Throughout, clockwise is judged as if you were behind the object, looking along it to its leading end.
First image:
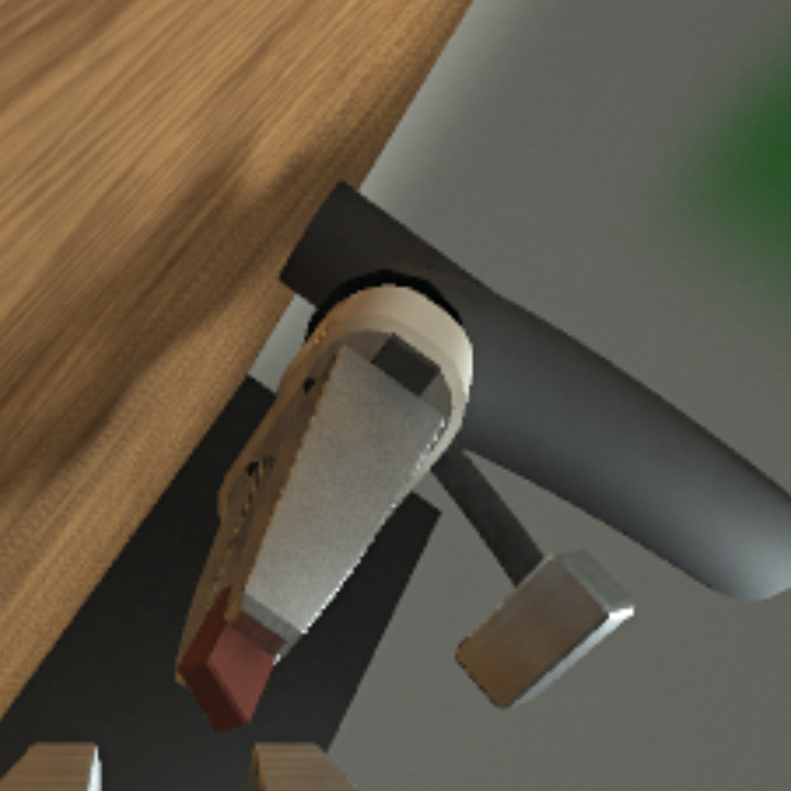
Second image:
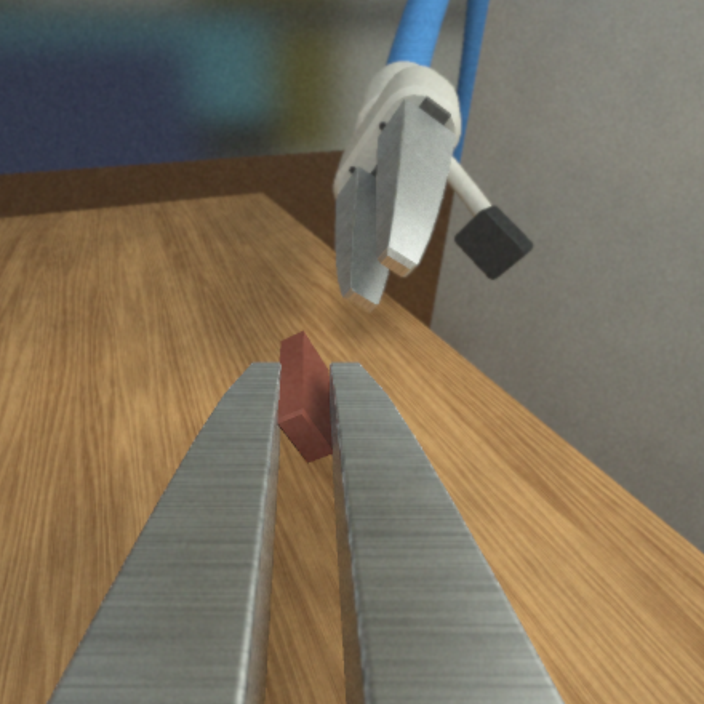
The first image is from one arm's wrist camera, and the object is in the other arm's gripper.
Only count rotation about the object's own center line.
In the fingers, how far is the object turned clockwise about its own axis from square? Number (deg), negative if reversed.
-28

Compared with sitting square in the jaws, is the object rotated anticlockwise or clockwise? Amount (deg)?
anticlockwise, 28 deg
